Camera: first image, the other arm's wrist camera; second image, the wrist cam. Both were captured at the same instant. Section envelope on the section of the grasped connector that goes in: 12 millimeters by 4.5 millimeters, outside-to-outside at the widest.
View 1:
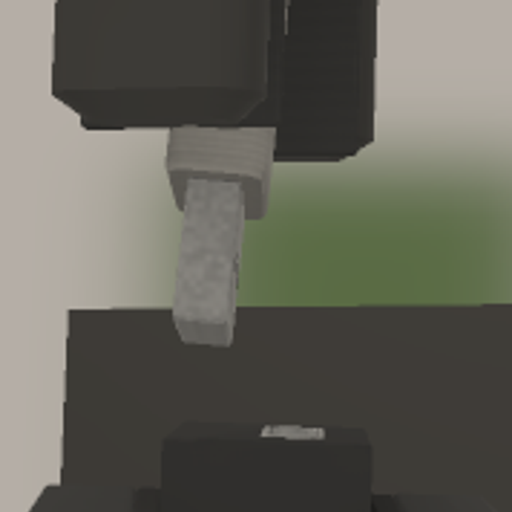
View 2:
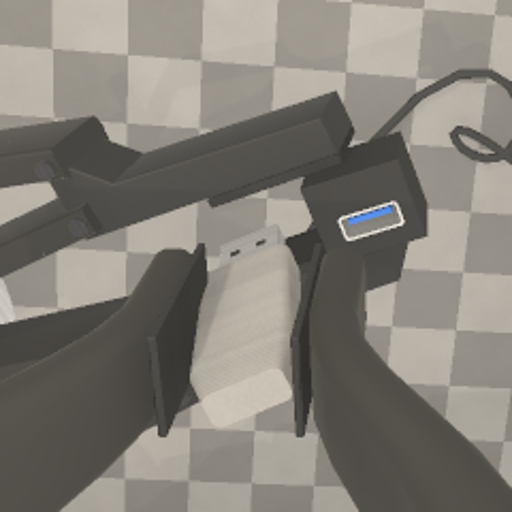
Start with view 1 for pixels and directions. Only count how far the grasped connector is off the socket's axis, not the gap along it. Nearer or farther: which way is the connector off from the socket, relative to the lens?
Nearer
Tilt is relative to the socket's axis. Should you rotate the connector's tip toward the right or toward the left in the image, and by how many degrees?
Toward the right, 4°
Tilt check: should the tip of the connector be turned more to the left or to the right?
right
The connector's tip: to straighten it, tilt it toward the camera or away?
Away, by 10°.
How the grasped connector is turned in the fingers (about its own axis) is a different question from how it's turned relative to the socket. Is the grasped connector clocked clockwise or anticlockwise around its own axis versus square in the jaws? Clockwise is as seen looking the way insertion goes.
Anticlockwise
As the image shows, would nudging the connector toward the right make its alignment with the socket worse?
No
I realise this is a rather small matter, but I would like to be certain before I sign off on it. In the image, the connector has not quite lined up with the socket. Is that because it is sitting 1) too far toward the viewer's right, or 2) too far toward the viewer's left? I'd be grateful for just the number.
2
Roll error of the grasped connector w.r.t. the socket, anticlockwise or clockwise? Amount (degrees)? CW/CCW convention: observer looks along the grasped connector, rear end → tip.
Anticlockwise, 1°
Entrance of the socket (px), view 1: (292, 432)
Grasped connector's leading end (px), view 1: (202, 333)
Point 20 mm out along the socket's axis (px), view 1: (299, 227)
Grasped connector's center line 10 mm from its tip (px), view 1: (215, 218)
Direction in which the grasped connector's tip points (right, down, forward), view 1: [-0.10, 0.96, -0.27]
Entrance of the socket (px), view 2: (371, 221)
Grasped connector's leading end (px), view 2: (253, 242)
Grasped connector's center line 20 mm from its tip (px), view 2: (251, 298)
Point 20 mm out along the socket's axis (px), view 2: (364, 271)
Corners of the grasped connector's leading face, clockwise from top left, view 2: (220, 245), (277, 222), (285, 240), (229, 263)
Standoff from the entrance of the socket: 9.5 mm
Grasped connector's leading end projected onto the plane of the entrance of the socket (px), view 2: (262, 220)
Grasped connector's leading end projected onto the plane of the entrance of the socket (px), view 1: (198, 448)
